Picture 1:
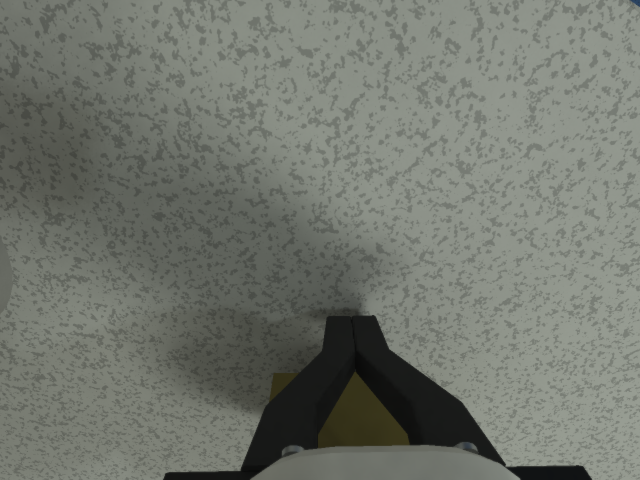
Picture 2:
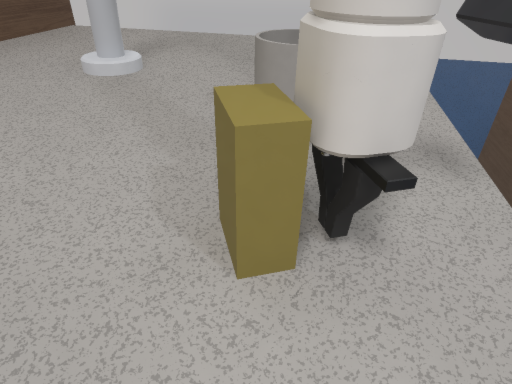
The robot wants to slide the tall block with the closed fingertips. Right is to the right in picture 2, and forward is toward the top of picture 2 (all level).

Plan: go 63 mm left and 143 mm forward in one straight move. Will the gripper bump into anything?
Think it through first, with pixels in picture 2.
Path of the gripper's tip: (332, 227) to (239, 132)
Height above the table: 8 mm to 8 mm
After 28 mm, the body of the gripper hits the tall block at (280, 119).
Answer: Yes
